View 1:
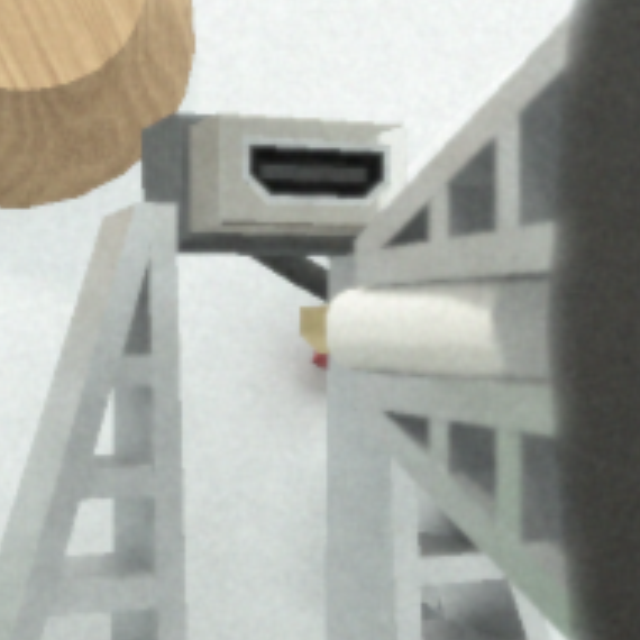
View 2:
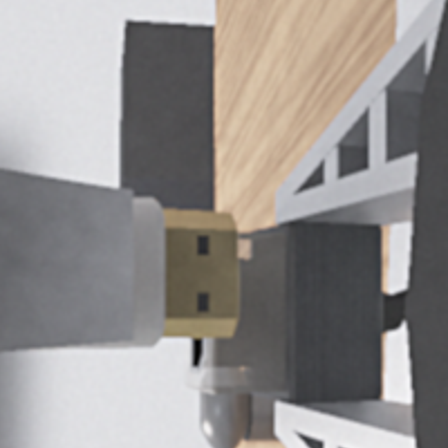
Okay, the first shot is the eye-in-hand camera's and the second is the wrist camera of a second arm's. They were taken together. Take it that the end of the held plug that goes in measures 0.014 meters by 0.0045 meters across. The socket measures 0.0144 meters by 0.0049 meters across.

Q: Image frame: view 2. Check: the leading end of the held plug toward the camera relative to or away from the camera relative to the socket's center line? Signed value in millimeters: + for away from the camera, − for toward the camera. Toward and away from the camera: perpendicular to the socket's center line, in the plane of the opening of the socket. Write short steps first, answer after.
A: View 2: leading end at (231, 275), socket at (197, 312)
View 1: leading end at (363, 329), socket at (317, 172)
Let g be the gap along the axis, d the offset away from view 2's camera, and s the offset downward in view 2
s ≈ -4.5 mm
In view 2 it looks -3.8 mm out along the axis: 0.94 g + 0.34 d + 0.01 s = -3.8
In view 1 it looks 16.1 mm across the axis (down is positive): -0.95 d - 0.32 s = 16.1
Solving: g = 1.6 mm, d = -15.4 mm
So: -15.4
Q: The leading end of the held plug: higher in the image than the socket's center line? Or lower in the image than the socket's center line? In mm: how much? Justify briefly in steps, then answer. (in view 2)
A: Leading end at (231, 275), socket at (197, 312)
Gap along the axis ≈ 1.6 mm
Pushed straight in, it lands at (245, 275)
Its miss has a component of 37.4 px up in the image
Scale that way ≈ 8.22 px/mm
Offset = 37.4 / 8.22 = 4.5 mm
So: higher, 4.5 mm
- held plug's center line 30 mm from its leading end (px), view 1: (522, 329)
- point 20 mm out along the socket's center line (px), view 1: (407, 146)
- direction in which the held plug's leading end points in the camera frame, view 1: [-0.38, 0.00, 0.93]
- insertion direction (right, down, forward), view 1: [-0.38, 0.00, 0.93]
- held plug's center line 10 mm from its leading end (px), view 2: (146, 273)
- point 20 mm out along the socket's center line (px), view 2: (42, 312)
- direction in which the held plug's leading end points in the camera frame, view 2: [0.93, 0.00, 0.38]
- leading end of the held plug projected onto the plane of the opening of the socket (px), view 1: (357, 329)
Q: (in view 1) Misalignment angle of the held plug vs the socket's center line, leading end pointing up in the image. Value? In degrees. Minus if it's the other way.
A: 0
